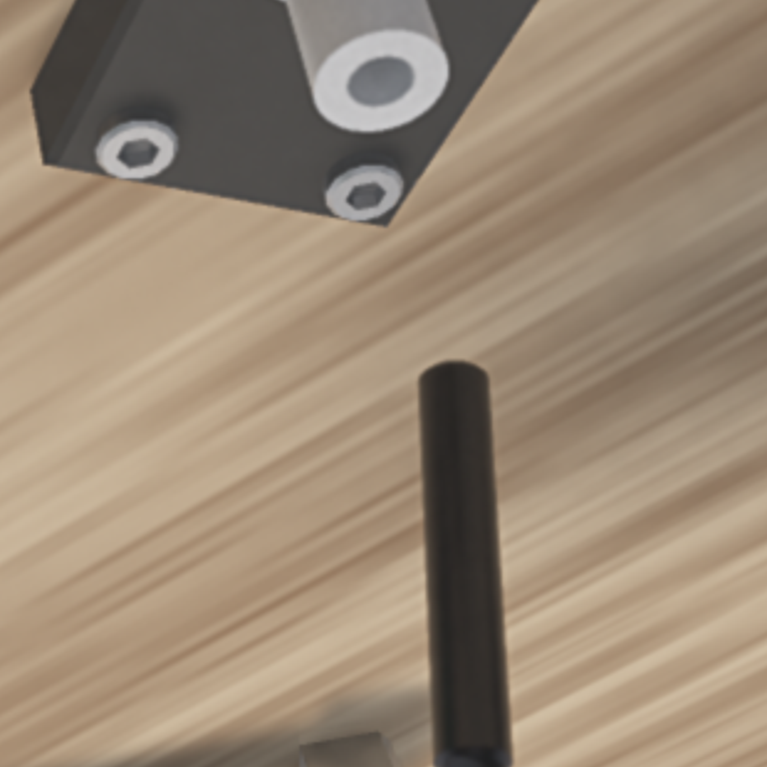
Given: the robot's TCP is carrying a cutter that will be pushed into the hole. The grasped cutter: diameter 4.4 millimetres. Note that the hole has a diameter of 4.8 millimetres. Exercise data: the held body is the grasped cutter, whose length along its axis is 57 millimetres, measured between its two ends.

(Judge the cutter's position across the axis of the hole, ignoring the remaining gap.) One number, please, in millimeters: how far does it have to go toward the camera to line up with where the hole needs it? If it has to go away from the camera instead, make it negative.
-2 mm
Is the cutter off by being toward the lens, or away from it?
Toward the lens, 2 mm.
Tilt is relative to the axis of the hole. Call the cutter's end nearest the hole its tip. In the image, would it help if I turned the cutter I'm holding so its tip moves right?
No
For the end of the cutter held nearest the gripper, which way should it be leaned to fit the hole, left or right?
right
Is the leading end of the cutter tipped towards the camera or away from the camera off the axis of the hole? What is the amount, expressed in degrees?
1° towards
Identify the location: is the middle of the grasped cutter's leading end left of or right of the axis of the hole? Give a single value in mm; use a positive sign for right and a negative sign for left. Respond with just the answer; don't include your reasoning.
-1
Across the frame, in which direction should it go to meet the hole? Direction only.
right
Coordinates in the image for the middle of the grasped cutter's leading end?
(453, 375)
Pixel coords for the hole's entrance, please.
(381, 81)
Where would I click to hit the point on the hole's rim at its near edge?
(373, 58)
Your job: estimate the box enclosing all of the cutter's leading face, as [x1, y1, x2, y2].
[424, 359, 481, 392]
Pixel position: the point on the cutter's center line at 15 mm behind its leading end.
(464, 594)
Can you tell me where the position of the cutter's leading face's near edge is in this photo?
(447, 359)
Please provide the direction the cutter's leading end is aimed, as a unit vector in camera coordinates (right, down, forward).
[0.00, -0.79, 0.61]
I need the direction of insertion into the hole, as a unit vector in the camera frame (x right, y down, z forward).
[-0.19, -0.74, 0.65]
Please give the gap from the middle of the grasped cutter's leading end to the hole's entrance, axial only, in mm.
27
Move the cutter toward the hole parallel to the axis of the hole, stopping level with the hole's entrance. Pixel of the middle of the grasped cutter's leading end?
(359, 72)
